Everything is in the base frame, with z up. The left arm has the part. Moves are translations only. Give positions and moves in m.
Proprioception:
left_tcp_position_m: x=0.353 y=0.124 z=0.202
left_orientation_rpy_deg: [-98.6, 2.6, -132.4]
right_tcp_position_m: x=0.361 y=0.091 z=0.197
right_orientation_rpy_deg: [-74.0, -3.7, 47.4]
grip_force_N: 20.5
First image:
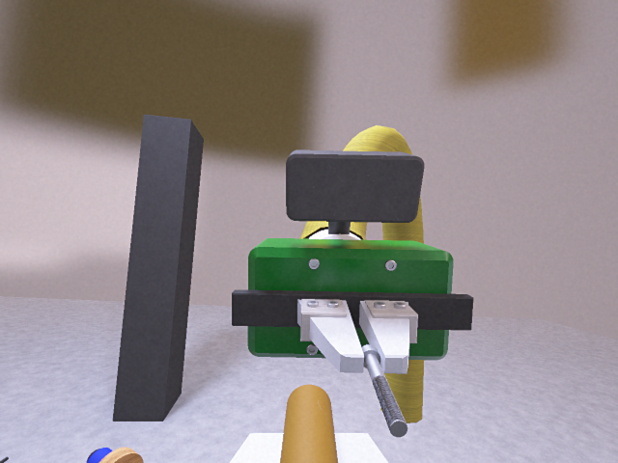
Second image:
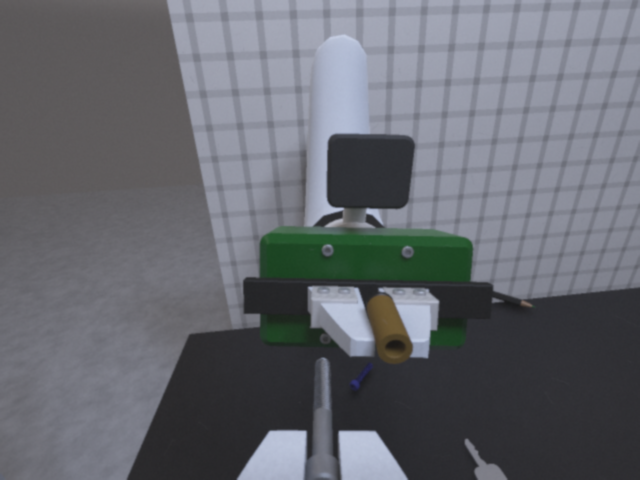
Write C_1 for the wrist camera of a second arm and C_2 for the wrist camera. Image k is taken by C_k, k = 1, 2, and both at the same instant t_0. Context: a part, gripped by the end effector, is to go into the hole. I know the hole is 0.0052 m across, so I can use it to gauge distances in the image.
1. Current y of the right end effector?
0.091 m
